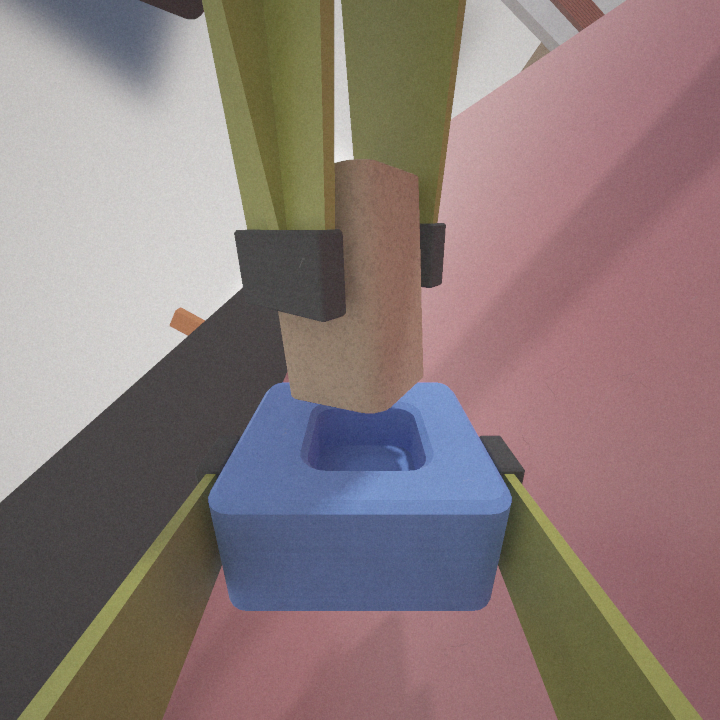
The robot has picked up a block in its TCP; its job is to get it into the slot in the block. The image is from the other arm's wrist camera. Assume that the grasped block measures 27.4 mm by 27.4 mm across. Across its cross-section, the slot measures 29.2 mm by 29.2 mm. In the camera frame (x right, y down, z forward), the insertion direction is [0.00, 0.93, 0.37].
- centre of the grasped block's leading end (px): [359, 384]
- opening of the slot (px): [366, 430]
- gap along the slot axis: 13.3 mm

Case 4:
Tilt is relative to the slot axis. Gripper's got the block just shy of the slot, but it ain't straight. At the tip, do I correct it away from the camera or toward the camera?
Away

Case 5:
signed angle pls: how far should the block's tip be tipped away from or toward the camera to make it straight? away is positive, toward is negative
+4°
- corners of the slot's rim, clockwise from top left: [318, 403], [412, 403], [430, 466], [303, 466]

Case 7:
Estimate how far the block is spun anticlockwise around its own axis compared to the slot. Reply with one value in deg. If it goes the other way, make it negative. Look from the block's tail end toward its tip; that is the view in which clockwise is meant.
-31

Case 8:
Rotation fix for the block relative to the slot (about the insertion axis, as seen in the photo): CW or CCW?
CCW

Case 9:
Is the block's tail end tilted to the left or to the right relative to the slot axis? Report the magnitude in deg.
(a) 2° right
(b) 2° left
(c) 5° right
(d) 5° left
d
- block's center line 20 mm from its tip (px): [352, 307]

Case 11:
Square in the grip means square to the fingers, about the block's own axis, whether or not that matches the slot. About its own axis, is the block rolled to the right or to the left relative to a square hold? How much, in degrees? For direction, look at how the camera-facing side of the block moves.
10° right

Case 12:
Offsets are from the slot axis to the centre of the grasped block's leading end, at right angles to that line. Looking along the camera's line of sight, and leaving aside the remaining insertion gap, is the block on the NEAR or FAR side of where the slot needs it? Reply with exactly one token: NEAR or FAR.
FAR

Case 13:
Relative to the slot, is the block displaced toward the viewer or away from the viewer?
Away from the viewer
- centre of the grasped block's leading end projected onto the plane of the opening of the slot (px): [359, 428]
